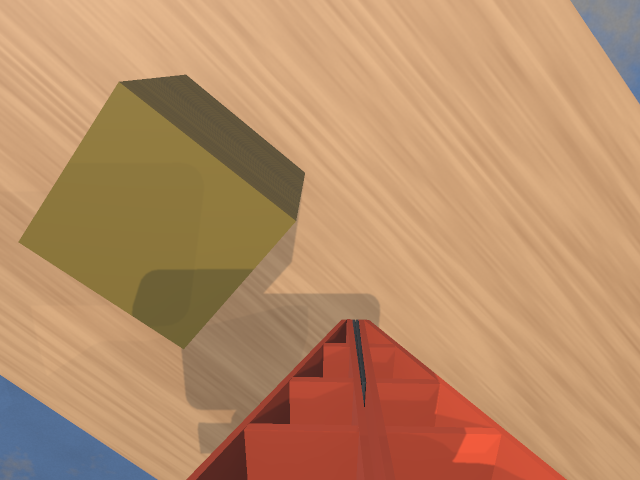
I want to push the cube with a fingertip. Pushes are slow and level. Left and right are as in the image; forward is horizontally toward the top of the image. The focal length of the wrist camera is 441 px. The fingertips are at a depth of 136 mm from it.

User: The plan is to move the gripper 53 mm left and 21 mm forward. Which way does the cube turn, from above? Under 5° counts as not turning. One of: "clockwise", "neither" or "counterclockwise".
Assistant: clockwise
